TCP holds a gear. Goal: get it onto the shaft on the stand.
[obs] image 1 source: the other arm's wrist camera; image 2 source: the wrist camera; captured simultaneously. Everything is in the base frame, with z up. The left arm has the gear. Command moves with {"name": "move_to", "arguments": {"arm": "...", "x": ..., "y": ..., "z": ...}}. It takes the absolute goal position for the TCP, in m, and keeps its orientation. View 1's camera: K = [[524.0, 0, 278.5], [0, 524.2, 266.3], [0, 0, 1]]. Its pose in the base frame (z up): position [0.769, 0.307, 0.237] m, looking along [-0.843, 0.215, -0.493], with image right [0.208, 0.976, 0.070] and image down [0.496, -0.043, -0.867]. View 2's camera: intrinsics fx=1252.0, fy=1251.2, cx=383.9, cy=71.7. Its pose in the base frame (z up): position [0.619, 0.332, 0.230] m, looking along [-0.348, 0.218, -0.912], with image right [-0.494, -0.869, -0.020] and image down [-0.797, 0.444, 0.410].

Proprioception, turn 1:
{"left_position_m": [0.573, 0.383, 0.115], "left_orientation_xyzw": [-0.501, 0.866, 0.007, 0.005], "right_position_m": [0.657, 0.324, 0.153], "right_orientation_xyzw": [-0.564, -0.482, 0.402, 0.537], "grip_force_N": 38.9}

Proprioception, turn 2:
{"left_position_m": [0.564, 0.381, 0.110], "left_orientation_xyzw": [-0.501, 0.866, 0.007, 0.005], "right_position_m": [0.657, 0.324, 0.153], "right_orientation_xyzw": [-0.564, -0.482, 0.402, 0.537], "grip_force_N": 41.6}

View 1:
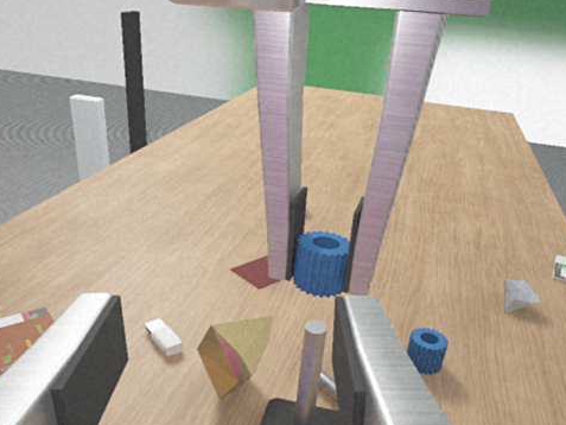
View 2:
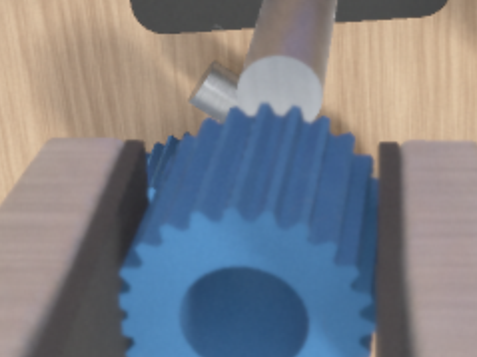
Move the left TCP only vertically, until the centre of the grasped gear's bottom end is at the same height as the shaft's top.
{"name": "move_to", "arguments": {"arm": "left", "x": 0.564, "y": 0.381, "z": 0.086}}
